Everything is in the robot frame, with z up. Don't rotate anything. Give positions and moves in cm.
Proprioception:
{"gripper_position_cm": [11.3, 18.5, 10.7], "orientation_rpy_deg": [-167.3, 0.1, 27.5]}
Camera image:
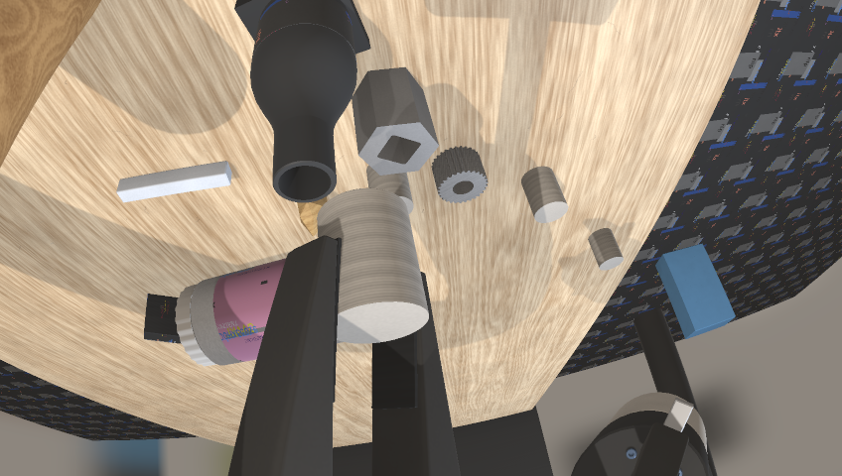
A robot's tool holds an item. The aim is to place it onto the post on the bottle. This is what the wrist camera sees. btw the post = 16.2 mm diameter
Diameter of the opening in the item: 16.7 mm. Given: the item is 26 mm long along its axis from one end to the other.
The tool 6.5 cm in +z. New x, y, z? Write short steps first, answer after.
Now at [11.3, 18.5, 10.7]
Move by [0.0, 0.0, 6.5]
x: 11.3 + 0.0 = 11.3
y: 18.5 + 0.0 = 18.5
z: 10.7 + 6.5 = 17.2
So: [11.3, 18.5, 17.2]
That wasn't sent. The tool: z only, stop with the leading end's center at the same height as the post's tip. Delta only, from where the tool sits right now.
[0.0, 0.0, -1.5]
